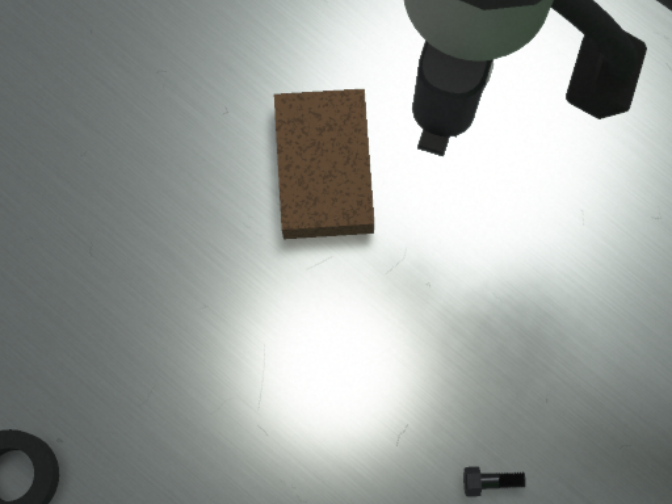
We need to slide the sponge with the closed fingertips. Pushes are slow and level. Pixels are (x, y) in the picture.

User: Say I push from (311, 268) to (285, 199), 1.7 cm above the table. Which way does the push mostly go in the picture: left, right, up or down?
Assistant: up

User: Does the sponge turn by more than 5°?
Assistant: Yes.
